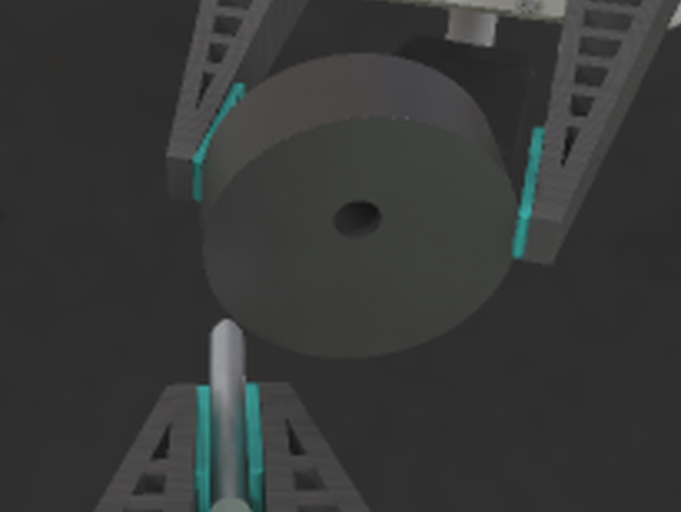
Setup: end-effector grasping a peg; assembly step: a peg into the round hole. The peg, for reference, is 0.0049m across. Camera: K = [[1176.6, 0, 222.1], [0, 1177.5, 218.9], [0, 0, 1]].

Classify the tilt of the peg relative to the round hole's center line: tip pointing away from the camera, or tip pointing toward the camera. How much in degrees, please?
9 deg away

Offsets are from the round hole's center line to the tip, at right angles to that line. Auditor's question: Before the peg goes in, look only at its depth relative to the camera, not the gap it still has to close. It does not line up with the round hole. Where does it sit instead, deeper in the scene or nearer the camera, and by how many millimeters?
Deeper in the scene, 17 mm

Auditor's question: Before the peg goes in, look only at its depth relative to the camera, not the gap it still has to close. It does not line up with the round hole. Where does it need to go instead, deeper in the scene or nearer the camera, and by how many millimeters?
Nearer the camera, 17 mm

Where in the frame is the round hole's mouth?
x=357, y=219

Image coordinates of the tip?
x=226, y=325

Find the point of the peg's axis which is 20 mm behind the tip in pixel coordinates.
x=228, y=410

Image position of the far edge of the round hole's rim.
x=358, y=237

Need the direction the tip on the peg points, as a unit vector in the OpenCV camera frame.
[-0.01, -0.50, 0.87]

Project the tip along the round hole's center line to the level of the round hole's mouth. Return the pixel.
x=226, y=321

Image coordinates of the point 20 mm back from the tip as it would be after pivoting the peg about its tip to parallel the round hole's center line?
x=232, y=427

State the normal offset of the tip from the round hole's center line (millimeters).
27
